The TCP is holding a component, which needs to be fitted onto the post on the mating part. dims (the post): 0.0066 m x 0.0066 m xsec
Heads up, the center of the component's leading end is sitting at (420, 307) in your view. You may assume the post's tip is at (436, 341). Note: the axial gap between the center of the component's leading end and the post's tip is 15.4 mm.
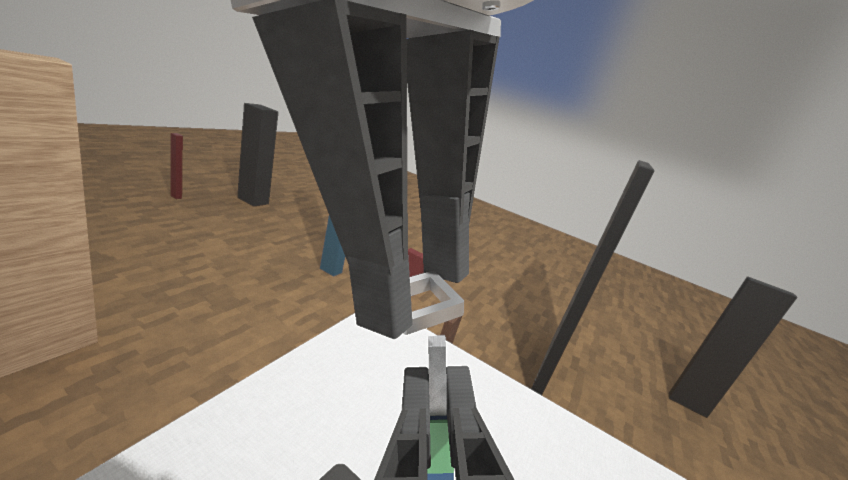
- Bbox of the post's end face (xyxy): [427, 335, 446, 346]
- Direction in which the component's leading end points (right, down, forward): [0.02, 0.89, 0.45]
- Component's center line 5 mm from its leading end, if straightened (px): (420, 294)
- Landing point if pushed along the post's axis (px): (422, 342)
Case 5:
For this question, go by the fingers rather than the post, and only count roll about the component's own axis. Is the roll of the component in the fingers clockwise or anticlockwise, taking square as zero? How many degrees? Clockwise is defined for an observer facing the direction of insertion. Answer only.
30.7° clockwise
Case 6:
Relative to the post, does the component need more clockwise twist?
Yes.
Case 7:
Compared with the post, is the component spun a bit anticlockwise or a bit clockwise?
anticlockwise
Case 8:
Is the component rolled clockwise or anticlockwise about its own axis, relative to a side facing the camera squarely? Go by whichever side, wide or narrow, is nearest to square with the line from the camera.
Anticlockwise
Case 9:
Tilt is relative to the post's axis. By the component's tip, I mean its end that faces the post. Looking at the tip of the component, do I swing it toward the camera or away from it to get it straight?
Toward
